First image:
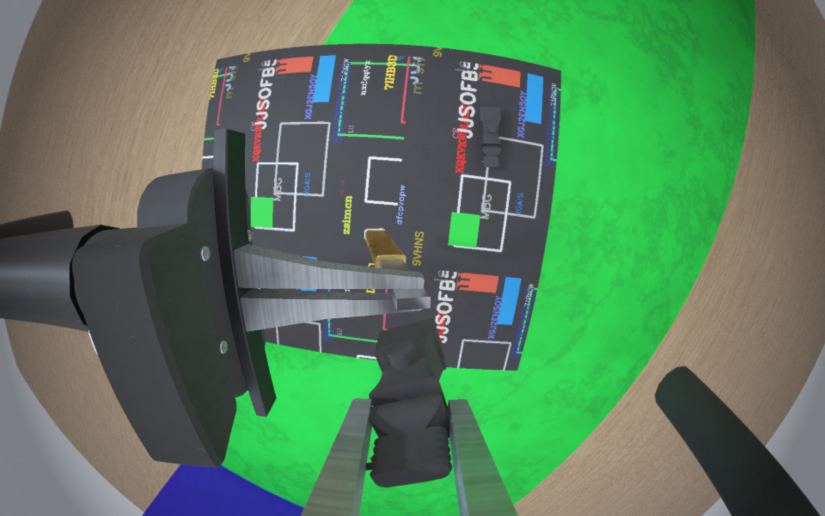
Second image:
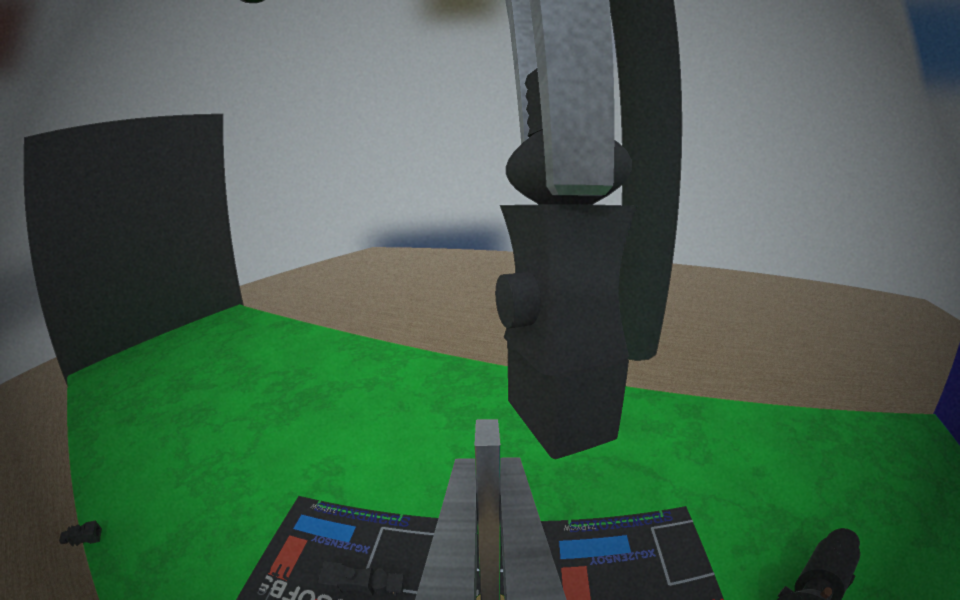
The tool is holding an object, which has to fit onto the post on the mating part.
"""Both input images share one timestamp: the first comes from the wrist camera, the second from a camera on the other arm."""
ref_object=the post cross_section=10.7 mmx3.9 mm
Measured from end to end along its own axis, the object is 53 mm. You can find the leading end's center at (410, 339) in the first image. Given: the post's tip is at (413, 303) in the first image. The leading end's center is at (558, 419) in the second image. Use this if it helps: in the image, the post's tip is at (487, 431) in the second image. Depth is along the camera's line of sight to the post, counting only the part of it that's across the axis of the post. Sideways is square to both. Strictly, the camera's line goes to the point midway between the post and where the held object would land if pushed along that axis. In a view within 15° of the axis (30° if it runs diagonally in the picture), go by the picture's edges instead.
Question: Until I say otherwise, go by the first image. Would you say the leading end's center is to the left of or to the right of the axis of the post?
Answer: Left

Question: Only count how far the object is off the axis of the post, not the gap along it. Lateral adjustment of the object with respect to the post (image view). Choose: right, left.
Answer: Right

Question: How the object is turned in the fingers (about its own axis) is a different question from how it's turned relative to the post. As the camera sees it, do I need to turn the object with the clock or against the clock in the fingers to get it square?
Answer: with

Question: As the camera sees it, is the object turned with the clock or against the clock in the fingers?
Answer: against

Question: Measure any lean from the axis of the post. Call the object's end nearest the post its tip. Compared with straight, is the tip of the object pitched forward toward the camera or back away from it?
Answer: The tip is pitched back away from the camera.

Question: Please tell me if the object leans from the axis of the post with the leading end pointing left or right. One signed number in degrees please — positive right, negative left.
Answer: +10

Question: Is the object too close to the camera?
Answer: No.

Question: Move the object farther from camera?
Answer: No

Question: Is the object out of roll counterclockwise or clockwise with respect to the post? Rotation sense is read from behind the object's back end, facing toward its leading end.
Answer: Counterclockwise

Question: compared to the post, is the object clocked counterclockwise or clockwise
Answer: counterclockwise
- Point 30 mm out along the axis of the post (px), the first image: (442, 352)
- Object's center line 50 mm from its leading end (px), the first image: (410, 464)
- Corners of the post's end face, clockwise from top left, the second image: (476, 419), (497, 419), (500, 445), (474, 445)
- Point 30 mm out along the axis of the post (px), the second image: (483, 245)
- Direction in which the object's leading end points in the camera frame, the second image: [0.04, 0.96, 0.27]
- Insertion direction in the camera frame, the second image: [0.02, 1.00, 0.07]
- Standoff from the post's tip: 2 mm
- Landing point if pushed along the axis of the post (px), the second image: (558, 431)
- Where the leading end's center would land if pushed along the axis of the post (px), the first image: (409, 336)
